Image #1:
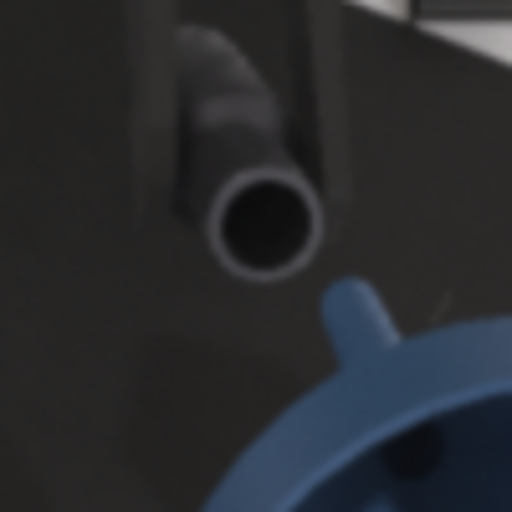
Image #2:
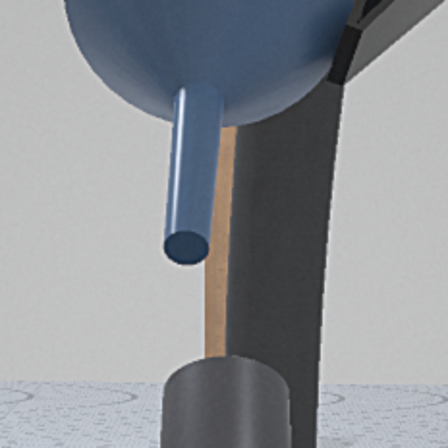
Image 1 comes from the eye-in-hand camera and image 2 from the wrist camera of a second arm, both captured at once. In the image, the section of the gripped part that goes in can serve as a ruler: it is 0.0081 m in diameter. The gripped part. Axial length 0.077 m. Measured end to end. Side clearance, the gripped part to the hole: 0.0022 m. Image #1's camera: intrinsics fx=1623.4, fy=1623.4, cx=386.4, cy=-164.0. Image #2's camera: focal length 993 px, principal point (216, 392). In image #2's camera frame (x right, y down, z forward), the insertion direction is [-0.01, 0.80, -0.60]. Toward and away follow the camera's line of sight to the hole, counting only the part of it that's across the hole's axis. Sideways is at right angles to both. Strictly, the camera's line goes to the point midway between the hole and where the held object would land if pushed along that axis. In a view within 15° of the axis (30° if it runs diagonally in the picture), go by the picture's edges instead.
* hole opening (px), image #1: (266, 225)
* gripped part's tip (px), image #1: (348, 305)
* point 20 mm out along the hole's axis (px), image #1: (293, 272)
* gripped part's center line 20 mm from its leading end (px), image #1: (381, 380)
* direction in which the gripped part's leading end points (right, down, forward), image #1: [-0.20, -0.11, 0.97]
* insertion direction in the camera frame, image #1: [-0.23, -0.05, 0.97]
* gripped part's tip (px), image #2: (186, 248)
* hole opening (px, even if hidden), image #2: (225, 393)
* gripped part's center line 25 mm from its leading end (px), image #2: (195, 142)
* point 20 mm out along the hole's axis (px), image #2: (227, 274)
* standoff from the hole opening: 26.3 mm
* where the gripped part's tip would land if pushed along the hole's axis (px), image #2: (179, 400)
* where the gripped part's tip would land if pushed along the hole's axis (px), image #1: (307, 240)
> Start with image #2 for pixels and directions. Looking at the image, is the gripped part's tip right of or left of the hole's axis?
left
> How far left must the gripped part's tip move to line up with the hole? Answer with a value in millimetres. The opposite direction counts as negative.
-5.7
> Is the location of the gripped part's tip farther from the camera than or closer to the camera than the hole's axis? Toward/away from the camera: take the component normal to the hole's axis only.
farther
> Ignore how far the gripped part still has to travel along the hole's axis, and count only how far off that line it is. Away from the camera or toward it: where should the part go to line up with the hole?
Toward it
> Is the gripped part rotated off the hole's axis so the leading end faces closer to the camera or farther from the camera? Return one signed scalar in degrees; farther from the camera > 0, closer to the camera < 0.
-3.9
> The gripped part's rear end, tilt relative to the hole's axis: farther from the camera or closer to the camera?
farther
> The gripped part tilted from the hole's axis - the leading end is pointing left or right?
left
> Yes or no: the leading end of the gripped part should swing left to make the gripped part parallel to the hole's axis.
no
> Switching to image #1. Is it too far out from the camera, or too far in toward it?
Too far out from the camera, 4.8 mm.
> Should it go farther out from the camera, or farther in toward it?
Farther in toward the camera, 4.8 mm.
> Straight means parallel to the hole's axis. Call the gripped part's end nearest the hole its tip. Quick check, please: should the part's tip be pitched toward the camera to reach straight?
No
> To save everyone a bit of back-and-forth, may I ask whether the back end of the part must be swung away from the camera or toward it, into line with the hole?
Toward
